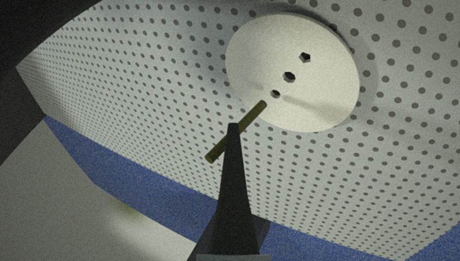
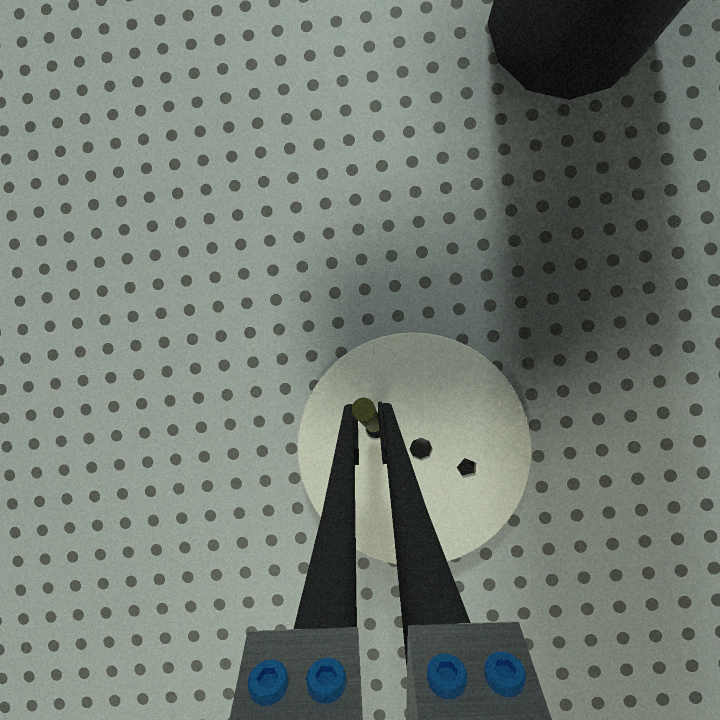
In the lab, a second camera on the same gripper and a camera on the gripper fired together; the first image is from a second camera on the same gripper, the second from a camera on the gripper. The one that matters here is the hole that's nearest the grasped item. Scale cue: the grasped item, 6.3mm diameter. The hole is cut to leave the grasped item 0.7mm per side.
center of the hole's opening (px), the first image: (275, 94)
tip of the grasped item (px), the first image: (263, 103)
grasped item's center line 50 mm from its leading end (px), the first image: (216, 151)
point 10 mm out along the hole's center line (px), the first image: (270, 103)
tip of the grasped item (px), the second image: (373, 423)
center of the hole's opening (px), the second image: (375, 430)
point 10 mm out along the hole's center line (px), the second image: (374, 433)
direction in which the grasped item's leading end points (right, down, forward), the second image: [0.07, 0.20, 0.98]
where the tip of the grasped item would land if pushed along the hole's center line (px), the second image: (374, 420)
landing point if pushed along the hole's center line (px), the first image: (269, 92)
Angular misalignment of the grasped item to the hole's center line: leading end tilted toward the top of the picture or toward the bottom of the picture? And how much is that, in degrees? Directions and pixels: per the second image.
down, 11 deg
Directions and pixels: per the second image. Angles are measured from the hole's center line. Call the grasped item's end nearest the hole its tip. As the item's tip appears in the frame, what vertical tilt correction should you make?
Tip tilted up
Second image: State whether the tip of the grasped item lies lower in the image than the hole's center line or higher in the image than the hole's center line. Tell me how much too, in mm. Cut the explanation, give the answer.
higher, 4 mm
